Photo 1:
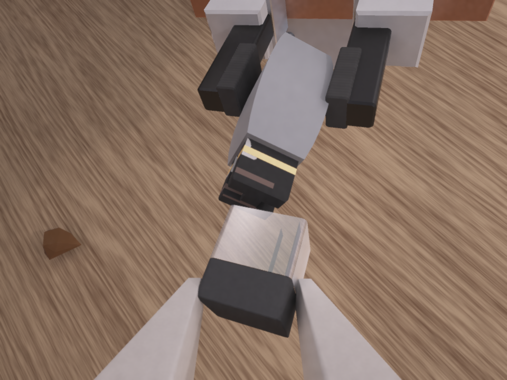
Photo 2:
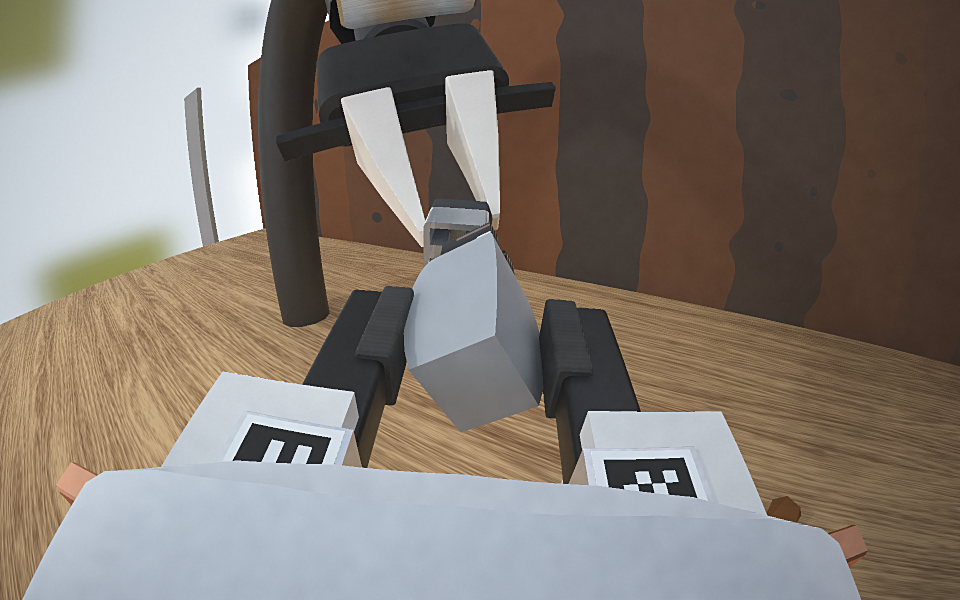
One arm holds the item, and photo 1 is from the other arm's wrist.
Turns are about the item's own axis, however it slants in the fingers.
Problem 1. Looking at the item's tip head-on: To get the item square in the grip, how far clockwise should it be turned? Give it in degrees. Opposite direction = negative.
-31

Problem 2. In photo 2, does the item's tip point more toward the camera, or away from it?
away

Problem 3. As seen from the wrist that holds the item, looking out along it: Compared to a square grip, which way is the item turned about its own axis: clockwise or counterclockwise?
counterclockwise
